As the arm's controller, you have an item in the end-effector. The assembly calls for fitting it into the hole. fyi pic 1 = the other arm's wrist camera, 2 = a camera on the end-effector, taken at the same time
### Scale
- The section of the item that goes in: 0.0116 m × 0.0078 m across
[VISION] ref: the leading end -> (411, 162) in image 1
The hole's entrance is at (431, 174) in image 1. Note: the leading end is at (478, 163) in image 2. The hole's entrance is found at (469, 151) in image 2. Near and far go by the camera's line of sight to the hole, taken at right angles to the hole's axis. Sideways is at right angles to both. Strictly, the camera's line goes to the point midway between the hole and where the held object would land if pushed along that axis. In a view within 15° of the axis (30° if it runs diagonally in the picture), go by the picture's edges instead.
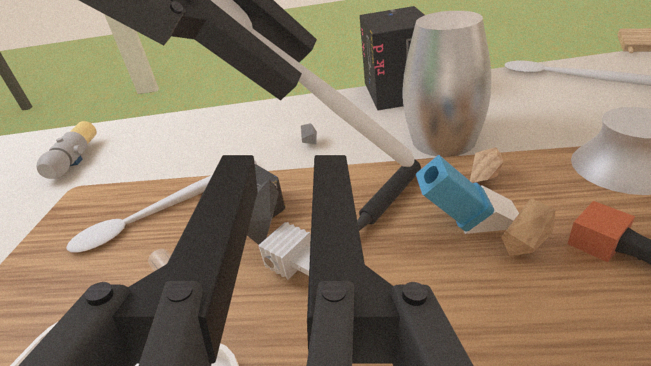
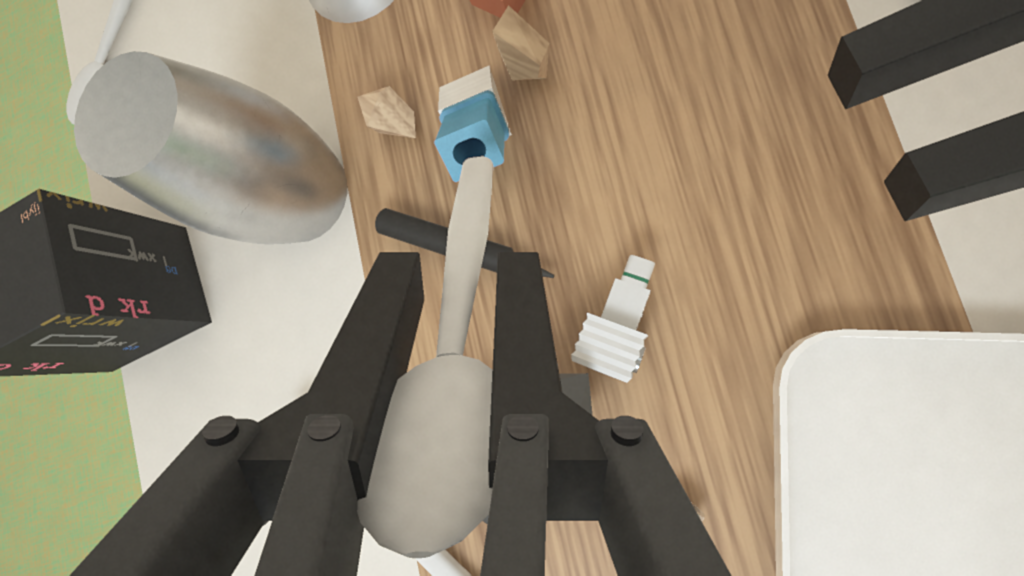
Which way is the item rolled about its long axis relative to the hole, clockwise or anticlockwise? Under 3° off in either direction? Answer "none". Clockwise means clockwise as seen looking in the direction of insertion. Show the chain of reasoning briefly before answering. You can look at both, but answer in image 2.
Across its leading end, its midline runs from (469, 164) to (487, 162)
Matched to the hole, that would run from (470, 167) to (486, 160)
So it's rolled about 15° clockwise
Answer: Clockwise
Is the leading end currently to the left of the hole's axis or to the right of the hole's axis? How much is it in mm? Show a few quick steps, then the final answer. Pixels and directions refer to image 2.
Leading end at (478, 163), hole at (469, 151)
Gap along the axis ≈ 19.3 mm
Pushed straight in, it lands at (480, 147)
Its miss has a component of 10.6 px to the right
Scale that way ≈ 2.45 px/mm
Offset = 10.6 / 2.45 = 4.3 mm
Answer: 4.3 mm right
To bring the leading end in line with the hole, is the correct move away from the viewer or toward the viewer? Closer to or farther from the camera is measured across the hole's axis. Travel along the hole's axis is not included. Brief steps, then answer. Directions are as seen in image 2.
Image 2: leading end at (478, 163), hole at (469, 151)
Image 1: leading end at (411, 162), hole at (431, 174)
Let g be the gap along the axis, d the offset away from image 2's camera, and s the offset to the right in image 2
s ≈ 4.3 mm
In image 2 it looks 3.5 mm out along the axis: 0.33 g + 0.94 d - 0.03 s = 3.5
In image 1 it looks 13.4 mm out along the axis: 0.83 g + 0.43 d - 0.34 s = 13.4
Solving: g = 19.4 mm, d = -3.0 mm
Answer: Away
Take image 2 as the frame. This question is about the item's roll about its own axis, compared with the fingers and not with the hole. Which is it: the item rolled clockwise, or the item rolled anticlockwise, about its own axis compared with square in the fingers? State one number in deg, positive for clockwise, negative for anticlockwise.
-7
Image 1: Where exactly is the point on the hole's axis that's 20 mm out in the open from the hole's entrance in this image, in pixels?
(408, 156)
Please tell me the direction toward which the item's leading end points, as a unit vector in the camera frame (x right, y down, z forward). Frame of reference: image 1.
[0.76, 0.53, 0.39]
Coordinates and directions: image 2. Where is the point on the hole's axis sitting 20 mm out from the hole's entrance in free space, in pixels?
(465, 169)
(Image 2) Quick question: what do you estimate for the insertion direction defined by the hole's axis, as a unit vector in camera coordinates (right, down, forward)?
[0.00, -0.54, 0.84]
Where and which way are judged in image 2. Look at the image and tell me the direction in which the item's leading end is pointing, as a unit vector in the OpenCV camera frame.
[0.00, -0.54, 0.84]
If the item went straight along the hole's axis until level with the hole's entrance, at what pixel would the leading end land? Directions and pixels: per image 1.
(432, 179)
